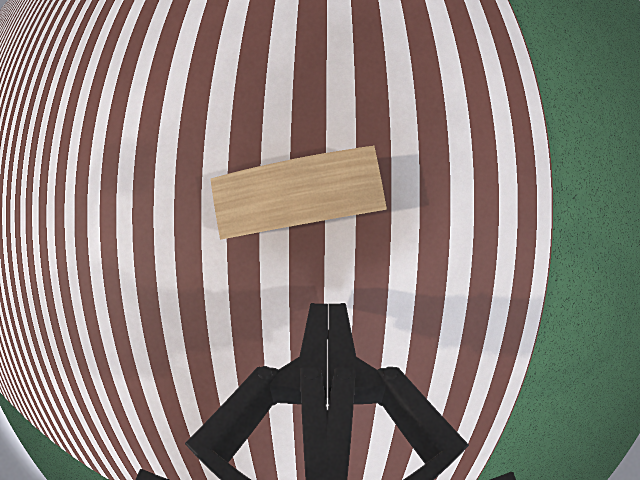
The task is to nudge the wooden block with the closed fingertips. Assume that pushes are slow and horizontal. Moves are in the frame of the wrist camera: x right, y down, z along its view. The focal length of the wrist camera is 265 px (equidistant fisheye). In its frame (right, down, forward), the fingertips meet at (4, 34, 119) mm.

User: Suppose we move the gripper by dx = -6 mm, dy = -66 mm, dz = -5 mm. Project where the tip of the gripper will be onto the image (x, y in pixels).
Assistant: (313, 167)

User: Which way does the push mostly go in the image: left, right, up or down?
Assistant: up

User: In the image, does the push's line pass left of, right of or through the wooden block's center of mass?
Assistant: Right of it

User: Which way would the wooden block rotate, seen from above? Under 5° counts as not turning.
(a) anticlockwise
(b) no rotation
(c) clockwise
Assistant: a

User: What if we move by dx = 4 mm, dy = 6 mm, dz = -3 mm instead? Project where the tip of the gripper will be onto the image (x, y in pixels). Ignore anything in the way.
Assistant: (337, 326)

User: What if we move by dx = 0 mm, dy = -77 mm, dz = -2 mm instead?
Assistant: (328, 145)

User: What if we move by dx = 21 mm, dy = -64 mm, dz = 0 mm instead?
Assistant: (373, 175)
